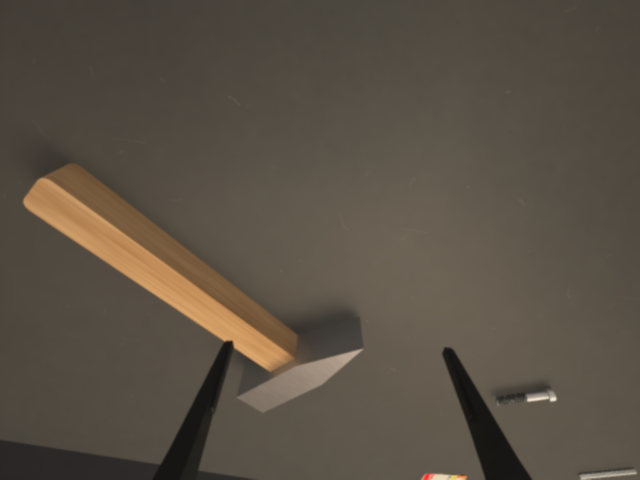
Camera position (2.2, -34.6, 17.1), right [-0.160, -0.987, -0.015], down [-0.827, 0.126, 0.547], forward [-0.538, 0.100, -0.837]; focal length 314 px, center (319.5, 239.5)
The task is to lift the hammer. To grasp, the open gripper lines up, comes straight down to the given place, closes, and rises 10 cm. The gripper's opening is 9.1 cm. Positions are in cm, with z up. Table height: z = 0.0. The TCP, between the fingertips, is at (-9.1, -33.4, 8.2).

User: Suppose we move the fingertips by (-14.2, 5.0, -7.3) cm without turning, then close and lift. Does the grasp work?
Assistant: No
